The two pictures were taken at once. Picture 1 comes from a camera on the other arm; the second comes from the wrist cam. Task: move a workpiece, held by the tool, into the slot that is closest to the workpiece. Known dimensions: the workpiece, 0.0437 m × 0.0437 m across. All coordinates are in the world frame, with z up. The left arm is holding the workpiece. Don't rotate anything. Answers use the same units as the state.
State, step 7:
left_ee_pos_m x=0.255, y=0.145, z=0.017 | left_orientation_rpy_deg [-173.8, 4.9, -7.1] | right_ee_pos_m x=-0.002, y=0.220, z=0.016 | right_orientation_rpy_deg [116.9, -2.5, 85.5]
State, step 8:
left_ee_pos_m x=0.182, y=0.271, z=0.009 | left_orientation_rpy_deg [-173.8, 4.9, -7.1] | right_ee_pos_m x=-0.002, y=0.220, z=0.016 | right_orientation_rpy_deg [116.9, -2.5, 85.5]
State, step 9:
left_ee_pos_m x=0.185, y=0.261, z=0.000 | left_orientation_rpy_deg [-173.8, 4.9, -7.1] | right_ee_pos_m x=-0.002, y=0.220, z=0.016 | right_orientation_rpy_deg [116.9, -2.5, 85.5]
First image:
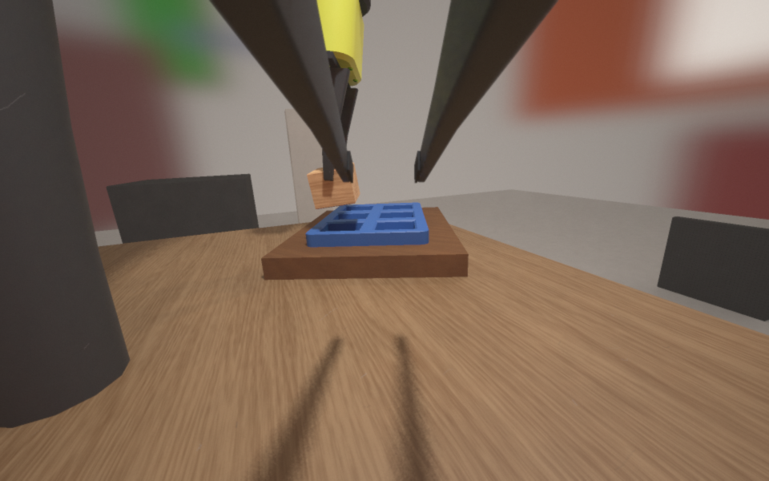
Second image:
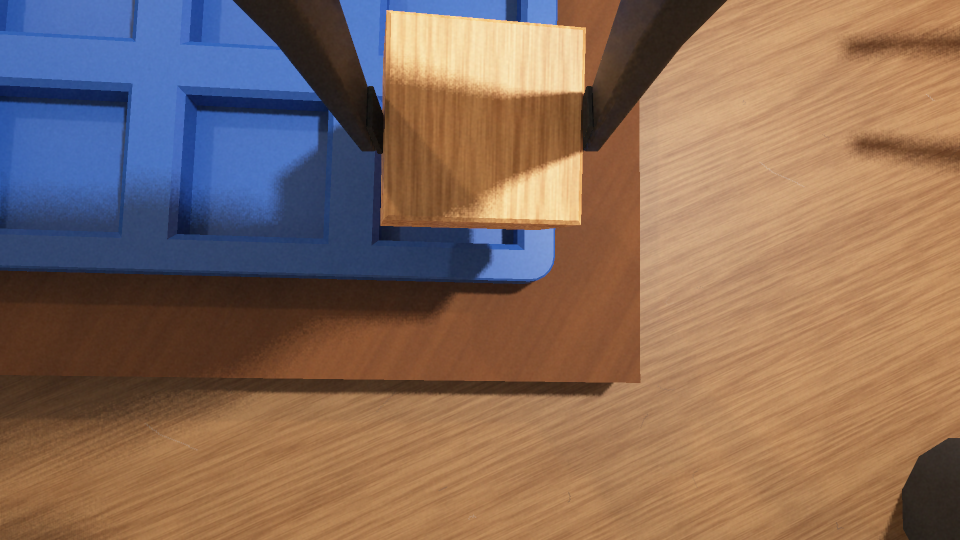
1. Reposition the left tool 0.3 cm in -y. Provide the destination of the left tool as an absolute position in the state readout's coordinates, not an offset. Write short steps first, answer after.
Now at x=0.185, y=0.261, z=0.000
Move by x=0.000, y=-0.003, z=0.000
x: 0.185 + 0.000 = 0.185
y: 0.261 - 0.003 = 0.258
z: 0.000 + 0.000 = 0.000
Answer: x=0.185, y=0.258, z=0.000
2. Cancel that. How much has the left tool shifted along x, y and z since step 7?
x=-0.070, y=0.116, z=-0.017
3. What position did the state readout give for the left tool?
x=0.185, y=0.261, z=0.000
